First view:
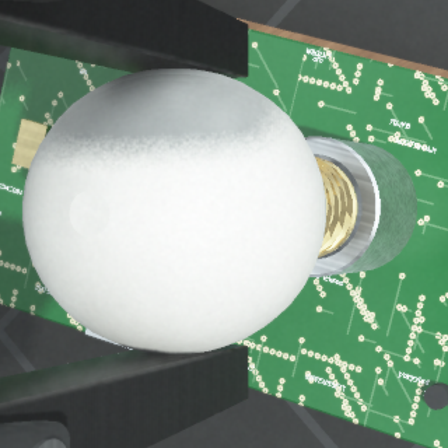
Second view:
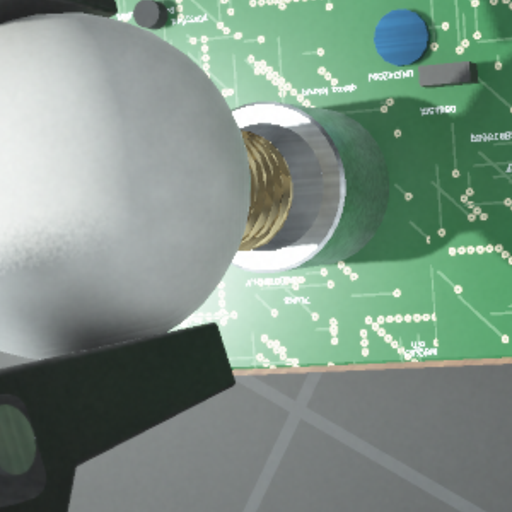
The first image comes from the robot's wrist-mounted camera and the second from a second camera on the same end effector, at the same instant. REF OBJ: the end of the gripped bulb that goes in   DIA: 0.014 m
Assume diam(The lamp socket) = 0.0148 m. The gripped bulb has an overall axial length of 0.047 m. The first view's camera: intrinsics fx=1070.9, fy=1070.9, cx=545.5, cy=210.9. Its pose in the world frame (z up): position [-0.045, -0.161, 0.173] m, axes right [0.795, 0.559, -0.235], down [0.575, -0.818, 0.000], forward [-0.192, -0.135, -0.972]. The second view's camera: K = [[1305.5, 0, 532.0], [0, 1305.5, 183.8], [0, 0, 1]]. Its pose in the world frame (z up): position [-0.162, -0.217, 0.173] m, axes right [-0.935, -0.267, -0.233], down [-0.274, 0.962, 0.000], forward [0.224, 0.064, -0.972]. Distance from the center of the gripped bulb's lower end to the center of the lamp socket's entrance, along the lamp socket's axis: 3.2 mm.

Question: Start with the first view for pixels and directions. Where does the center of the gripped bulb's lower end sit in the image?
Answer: x=312, y=207
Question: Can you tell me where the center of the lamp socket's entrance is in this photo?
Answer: x=313, y=206
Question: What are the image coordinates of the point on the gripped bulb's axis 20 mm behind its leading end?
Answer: x=237, y=209
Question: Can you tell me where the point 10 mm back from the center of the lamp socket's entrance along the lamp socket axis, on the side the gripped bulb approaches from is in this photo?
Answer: x=278, y=206
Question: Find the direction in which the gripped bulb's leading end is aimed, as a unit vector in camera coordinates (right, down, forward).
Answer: [0.23, -0.02, 0.97]
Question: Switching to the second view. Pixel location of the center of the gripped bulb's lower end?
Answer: x=238, y=190
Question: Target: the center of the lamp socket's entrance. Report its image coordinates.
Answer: x=263, y=187
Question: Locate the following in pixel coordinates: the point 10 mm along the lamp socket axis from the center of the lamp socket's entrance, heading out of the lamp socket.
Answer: x=222, y=187
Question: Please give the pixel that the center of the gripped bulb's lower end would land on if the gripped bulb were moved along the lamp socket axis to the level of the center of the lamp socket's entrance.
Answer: x=251, y=190
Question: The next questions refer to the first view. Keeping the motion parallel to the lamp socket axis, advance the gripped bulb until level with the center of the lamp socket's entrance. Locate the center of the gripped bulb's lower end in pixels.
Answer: x=323, y=207
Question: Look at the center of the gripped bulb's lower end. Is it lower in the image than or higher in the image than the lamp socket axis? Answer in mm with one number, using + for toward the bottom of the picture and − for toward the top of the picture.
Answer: 0.1
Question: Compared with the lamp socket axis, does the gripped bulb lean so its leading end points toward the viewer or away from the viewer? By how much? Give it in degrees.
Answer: 0 degrees
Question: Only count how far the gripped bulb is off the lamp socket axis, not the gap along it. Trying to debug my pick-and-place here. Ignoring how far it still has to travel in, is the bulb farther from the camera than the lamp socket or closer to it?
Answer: Closer
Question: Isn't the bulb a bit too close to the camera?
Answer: Yes
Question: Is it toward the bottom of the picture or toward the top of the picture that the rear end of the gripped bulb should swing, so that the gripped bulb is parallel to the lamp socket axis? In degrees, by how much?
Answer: up, 1 degree
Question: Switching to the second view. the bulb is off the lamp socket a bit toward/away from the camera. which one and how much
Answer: away, 1.5 mm
